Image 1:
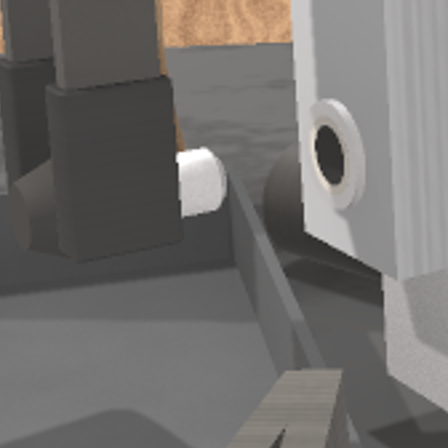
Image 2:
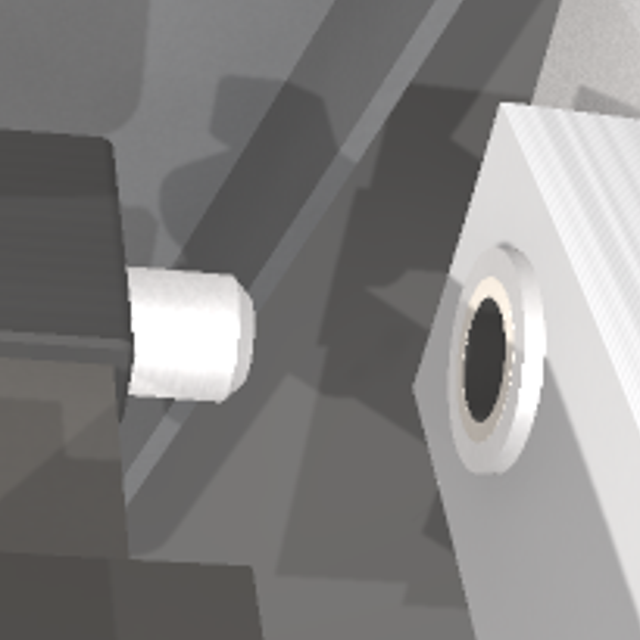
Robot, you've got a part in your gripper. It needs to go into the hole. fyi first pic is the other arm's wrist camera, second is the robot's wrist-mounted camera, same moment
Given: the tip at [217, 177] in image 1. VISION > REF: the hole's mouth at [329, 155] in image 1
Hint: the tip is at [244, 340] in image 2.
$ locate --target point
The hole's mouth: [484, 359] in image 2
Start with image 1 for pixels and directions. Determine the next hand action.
It's lined up and straight, so slide it straight in.
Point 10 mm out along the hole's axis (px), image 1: [280, 165]
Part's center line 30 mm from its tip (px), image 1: [49, 211]
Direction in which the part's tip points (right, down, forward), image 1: [0.81, -0.17, 0.56]
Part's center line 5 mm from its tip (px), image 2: [188, 335]
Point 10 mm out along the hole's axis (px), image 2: [378, 351]
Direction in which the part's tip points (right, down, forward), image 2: [1.00, 0.08, 0.03]
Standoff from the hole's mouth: 22.3 mm
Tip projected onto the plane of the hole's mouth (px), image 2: [484, 360]
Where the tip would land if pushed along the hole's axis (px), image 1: [329, 154]
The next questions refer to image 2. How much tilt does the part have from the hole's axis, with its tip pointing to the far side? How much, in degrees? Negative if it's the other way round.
0
